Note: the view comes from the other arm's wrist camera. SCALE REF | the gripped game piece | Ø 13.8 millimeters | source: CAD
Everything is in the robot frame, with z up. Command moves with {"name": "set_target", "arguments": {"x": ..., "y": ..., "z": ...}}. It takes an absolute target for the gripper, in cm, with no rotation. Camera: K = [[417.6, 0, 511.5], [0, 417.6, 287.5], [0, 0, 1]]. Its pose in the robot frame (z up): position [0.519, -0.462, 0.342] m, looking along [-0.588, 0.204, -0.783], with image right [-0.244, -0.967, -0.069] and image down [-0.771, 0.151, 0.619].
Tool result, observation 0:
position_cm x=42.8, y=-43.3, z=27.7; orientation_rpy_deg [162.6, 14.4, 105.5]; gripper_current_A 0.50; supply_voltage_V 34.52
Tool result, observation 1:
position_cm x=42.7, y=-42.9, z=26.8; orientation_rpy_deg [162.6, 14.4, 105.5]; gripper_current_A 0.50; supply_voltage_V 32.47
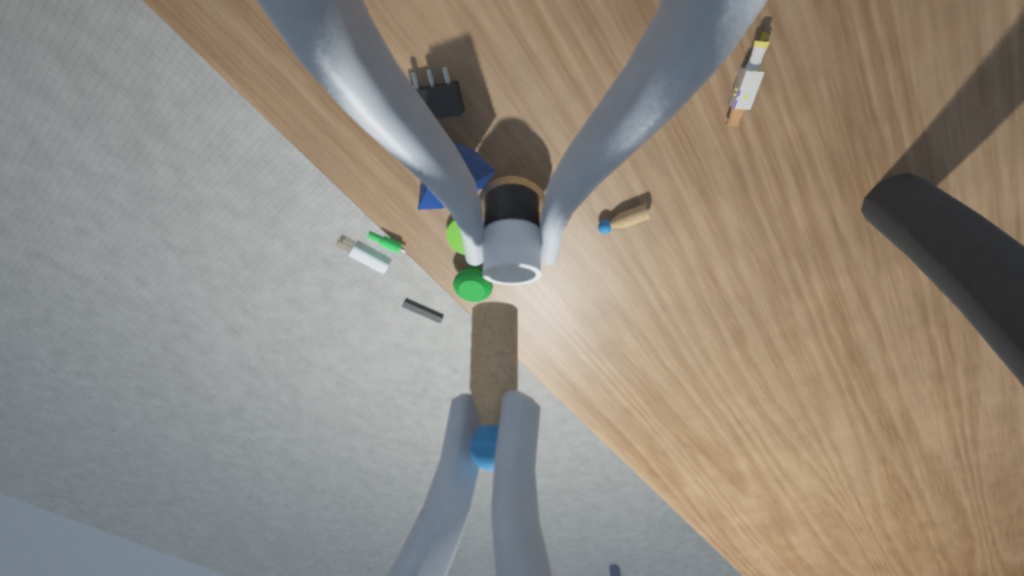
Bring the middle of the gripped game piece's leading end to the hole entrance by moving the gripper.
{"name": "set_target", "arguments": {"x": 43.1, "y": -43.5, "z": 25.8}}
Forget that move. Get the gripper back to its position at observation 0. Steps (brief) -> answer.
Now at x=42.7, y=-42.9, z=26.8
Move by x=0.1, y=-0.4, z=0.9
x: 42.7 + 0.1 = 42.8
y: -42.9 - 0.4 = -43.3
z: 26.8 + 0.9 = 27.7
=> {"name": "set_target", "arguments": {"x": 42.8, "y": -43.3, "z": 27.7}}
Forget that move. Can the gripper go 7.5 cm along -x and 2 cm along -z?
{"name": "set_target", "arguments": {"x": 35.2, "y": -42.9, "z": 24.8}}
